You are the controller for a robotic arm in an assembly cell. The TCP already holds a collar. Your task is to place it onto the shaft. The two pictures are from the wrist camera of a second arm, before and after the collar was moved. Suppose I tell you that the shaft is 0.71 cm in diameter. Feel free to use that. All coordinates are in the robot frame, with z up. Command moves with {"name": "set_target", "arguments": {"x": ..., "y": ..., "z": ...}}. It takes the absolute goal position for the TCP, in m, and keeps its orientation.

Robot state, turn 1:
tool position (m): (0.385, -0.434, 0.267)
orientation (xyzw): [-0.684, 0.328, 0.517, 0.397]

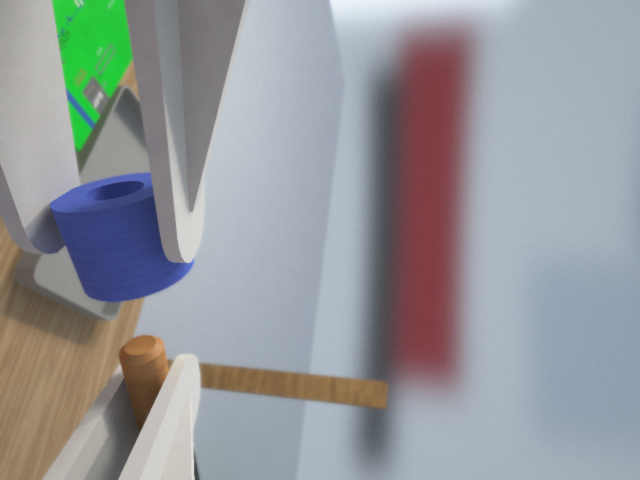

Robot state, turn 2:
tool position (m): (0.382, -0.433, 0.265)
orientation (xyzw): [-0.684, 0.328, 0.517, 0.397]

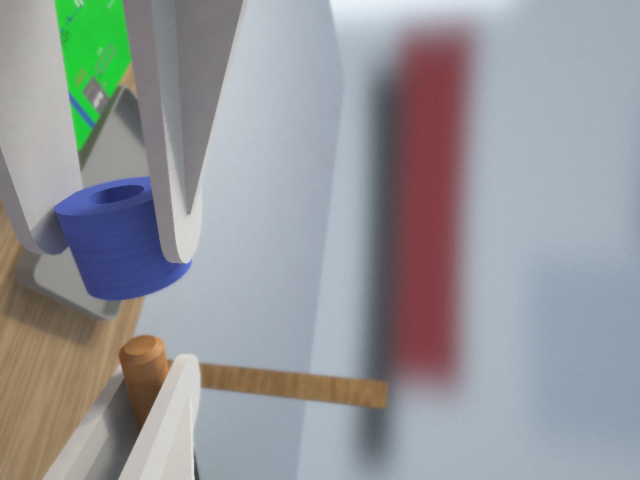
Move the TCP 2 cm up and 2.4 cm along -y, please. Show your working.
Now at (0.382, -0.433, 0.265)
Move by (0.000, -0.024, 0.020)
x: 0.382 + 0.000 = 0.382
y: -0.433 - 0.024 = -0.457
z: 0.265 + 0.020 = 0.285
Final answer: {"name": "set_target", "arguments": {"x": 0.382, "y": -0.457, "z": 0.285}}
